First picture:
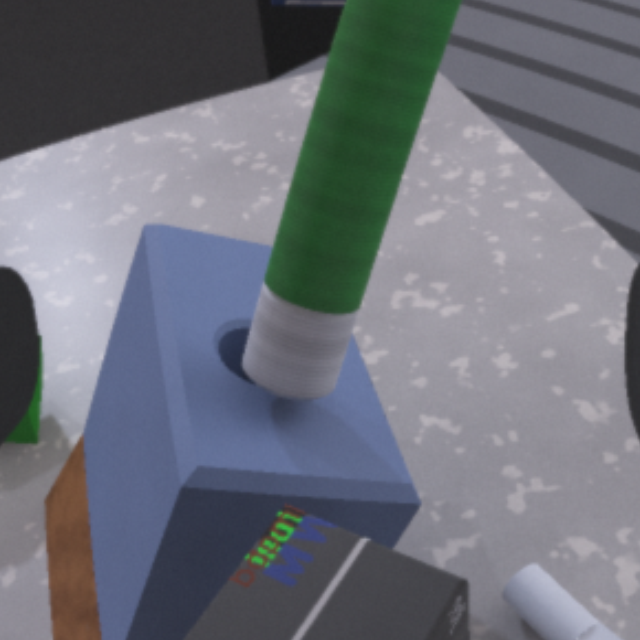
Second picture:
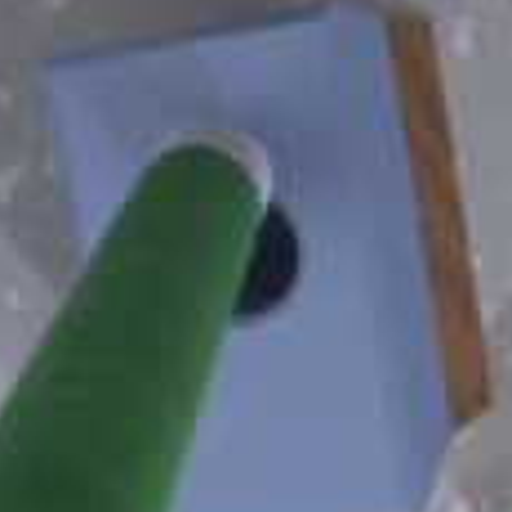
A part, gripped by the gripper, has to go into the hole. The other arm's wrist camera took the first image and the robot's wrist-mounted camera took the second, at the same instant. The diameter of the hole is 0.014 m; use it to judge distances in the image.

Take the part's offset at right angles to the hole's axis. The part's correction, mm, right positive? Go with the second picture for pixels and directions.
2 mm
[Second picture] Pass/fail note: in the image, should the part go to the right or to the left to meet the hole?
To the right
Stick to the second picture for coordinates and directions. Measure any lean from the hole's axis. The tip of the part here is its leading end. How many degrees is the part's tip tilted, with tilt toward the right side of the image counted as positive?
-5°
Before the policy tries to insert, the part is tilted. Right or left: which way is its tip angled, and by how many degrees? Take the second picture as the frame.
Left, 5 degrees
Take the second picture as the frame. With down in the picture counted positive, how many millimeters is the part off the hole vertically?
-9 mm
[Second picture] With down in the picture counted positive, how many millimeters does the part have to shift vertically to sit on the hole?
9 mm
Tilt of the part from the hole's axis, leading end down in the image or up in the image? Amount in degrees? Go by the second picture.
up, 11°
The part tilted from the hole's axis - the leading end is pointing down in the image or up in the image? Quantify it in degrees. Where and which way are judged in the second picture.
up, 11°
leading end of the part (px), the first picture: (287, 379)
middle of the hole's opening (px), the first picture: (265, 353)
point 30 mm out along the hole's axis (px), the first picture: (342, 179)
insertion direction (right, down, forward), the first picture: [-0.43, 0.76, 0.48]
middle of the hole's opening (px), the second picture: (234, 255)
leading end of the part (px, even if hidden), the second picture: (211, 176)
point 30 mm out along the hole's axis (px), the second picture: (176, 284)
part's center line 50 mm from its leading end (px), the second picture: (144, 321)
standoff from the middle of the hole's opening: 3 mm
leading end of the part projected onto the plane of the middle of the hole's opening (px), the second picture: (216, 174)
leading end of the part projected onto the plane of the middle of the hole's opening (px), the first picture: (279, 396)
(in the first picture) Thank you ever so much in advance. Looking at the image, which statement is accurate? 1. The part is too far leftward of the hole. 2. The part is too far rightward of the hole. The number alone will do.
2
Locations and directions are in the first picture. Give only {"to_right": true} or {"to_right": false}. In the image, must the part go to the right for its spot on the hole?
{"to_right": false}
